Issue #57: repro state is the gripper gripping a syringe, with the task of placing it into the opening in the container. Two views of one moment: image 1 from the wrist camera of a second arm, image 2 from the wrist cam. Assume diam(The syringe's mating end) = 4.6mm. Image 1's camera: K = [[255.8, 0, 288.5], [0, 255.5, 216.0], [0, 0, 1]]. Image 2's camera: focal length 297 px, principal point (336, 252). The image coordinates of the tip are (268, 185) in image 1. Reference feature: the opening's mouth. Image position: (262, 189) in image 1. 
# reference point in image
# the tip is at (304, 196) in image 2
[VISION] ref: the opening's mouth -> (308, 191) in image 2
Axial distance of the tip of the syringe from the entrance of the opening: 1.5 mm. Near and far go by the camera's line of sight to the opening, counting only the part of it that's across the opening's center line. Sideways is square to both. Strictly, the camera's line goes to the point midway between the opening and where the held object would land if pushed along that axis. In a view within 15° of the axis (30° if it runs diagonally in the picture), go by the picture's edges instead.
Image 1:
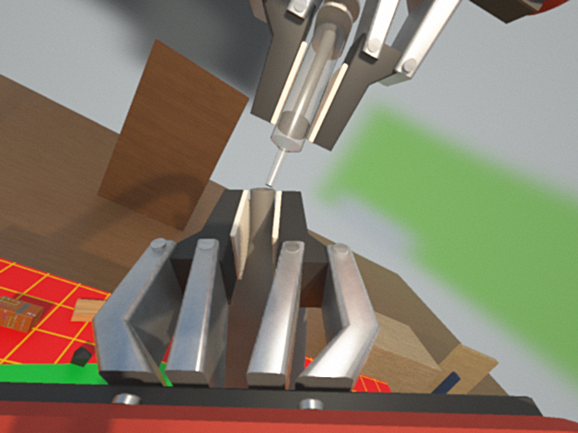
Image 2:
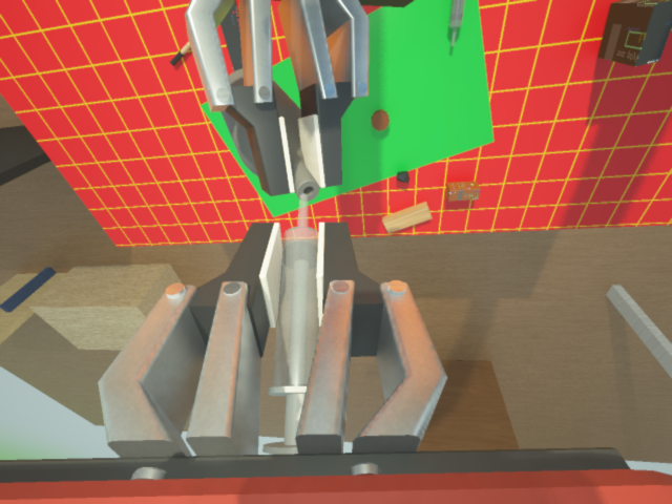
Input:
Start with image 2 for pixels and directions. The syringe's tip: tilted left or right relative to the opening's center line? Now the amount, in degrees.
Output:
Right, 27°

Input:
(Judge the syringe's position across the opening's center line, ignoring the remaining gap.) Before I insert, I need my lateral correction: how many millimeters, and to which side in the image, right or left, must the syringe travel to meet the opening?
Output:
2.9 mm, right

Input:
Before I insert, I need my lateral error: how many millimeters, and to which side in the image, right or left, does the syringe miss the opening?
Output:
2.9 mm, left

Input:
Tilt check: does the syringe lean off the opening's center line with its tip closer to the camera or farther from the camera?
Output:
Closer

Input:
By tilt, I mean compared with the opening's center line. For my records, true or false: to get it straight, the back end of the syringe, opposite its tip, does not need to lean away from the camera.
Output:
True
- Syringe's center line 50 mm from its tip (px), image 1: (309, 87)
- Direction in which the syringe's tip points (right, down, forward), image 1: [-0.36, 0.93, -0.10]
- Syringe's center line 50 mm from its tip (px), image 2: (299, 305)
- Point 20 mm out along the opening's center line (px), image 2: (325, 216)
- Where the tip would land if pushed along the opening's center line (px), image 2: (302, 194)
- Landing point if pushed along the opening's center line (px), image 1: (268, 189)

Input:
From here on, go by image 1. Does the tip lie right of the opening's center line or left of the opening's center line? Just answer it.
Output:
Right

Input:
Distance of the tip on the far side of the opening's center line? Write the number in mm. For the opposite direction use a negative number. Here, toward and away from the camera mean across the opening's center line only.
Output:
1.0

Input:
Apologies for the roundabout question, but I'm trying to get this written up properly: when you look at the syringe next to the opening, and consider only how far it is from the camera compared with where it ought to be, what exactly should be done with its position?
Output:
Move it closer to the camera
